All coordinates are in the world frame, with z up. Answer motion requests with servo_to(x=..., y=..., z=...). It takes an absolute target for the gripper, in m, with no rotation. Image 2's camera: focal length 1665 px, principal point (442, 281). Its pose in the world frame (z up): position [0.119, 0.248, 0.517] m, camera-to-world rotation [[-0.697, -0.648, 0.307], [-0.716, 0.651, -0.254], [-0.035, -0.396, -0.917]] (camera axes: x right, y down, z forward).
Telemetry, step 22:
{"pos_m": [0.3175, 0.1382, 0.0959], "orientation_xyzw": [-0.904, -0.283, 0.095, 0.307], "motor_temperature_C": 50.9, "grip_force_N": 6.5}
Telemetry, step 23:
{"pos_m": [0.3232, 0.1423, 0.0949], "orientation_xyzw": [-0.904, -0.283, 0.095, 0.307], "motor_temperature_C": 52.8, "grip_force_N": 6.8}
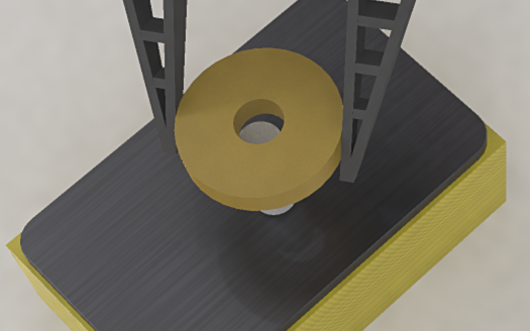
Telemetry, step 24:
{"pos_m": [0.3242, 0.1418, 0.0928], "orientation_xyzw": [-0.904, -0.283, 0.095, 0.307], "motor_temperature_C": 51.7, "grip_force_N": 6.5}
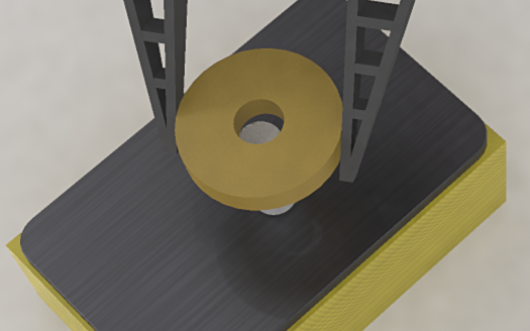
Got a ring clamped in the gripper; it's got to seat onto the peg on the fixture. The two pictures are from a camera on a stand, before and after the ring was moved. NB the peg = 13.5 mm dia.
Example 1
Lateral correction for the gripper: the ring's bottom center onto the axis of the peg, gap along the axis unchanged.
servo_to(x=0.3249, y=0.1434, z=0.0928)

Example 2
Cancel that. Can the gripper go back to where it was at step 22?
servo_to(x=0.3175, y=0.1382, z=0.0959)

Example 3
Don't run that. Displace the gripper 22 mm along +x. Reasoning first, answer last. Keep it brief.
Now at [0.3242, 0.1418, 0.0928]
Move by [0.0220, 0.0000, 0.0000]
x: 0.3242 + 0.0220 = 0.3462
y: 0.1418 + 0.0000 = 0.1418
z: 0.0928 + 0.0000 = 0.0928
Answer: servo_to(x=0.3462, y=0.1418, z=0.0928)
